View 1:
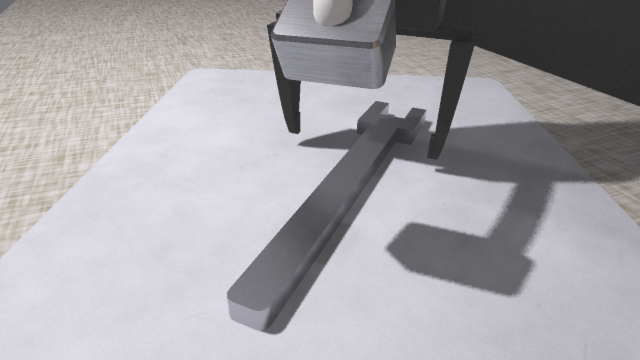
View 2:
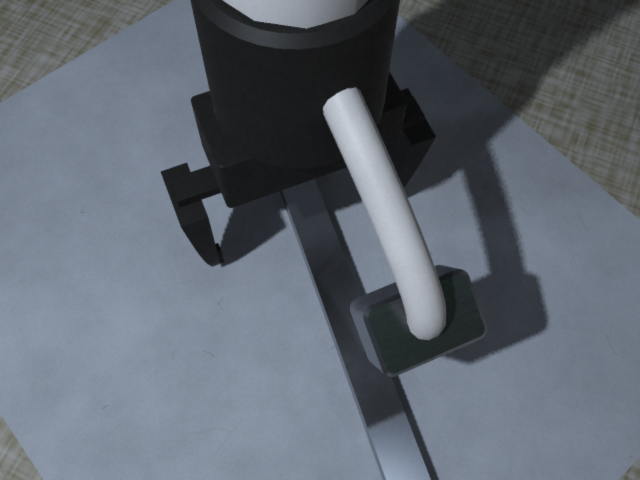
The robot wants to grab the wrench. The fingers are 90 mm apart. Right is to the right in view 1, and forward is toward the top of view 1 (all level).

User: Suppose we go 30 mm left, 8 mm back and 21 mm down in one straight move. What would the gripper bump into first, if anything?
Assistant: The table
